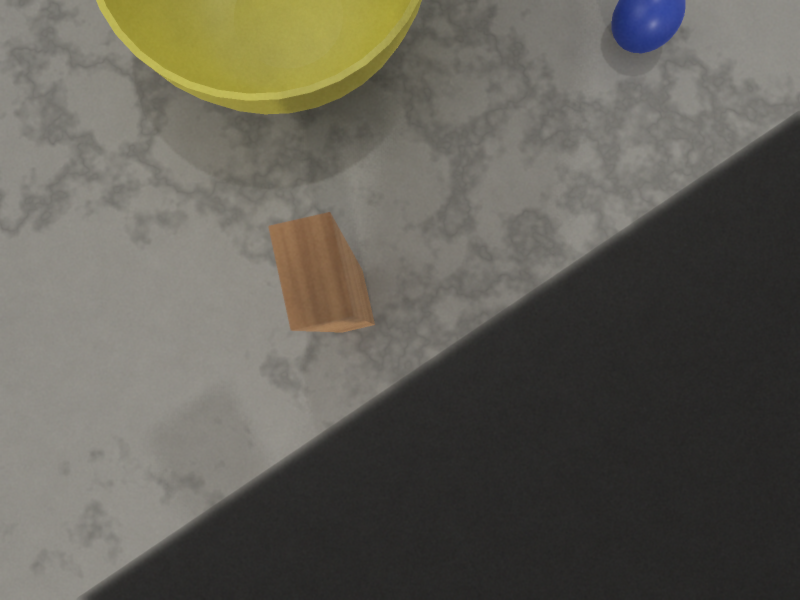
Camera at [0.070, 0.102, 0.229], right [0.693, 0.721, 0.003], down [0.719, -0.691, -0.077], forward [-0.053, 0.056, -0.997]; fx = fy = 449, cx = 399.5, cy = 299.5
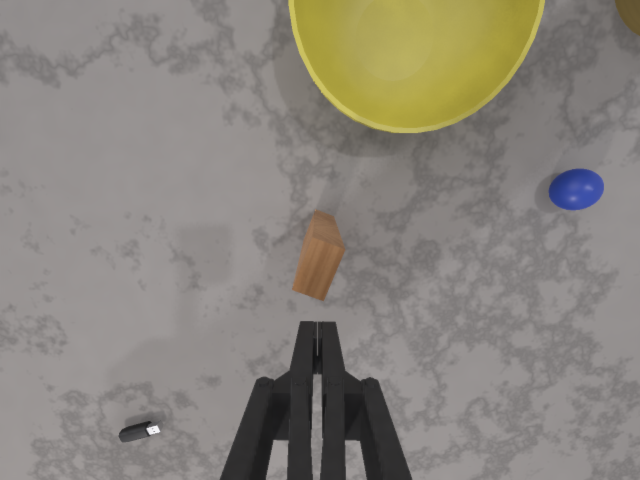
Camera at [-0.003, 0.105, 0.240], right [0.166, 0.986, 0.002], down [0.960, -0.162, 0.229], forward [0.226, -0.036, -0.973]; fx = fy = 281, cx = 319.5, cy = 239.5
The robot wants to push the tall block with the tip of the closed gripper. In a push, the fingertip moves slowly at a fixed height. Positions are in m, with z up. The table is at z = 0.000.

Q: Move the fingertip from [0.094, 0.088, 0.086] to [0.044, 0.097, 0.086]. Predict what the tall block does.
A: It starts to tip over.
